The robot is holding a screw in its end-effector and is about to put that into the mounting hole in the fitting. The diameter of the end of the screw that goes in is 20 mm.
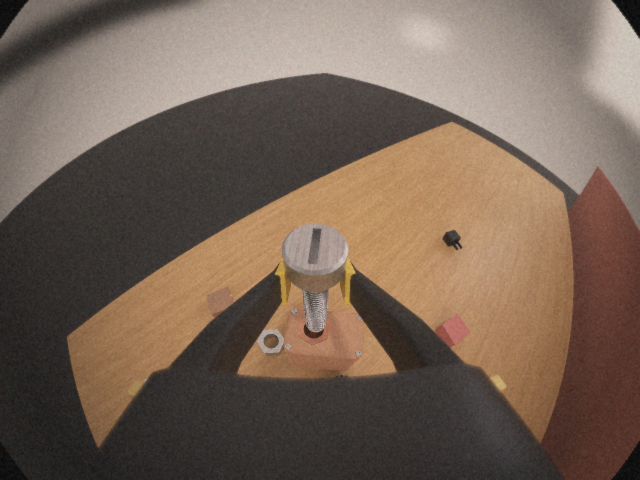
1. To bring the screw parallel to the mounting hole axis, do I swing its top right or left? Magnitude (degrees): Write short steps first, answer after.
Tip at (315,323)
50 mm back along its center line: (315,302)
If it were straight, that would be at (317,302)
The difference has a component of 2.0 px left
At about 1.23 px/mm, that's 2.0 / 1.23 = 1.6 mm
Its top leans asin(1.6 / 50) = 2° that way, so its tip points right
=> 2 deg right

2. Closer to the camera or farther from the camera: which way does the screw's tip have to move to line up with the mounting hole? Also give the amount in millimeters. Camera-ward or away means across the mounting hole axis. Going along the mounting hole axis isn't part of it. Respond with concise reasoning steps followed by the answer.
Tip at (315,323), mounting hole at (313,328)
Gap along the axis ≈ 8.0 mm
Pushed straight in, it lands at (315,326)
Its miss has a component of 2.7 px farther from the camera
Scale that way ≈ 0.9 px/mm
Offset = 2.7 / 0.9 = 3.0 mm
=> 3.0 mm closer

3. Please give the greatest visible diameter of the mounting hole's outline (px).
20

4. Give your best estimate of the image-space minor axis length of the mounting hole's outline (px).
19

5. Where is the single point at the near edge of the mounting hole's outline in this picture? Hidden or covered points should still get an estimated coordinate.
(313,338)

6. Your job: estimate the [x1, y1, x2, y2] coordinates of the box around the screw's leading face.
[306, 315, 324, 332]

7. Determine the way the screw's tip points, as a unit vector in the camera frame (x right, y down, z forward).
[-0.01, 0.66, 0.76]

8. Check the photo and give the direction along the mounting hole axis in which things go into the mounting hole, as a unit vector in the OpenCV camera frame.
[-0.04, 0.65, 0.76]

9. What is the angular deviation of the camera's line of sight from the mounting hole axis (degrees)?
19
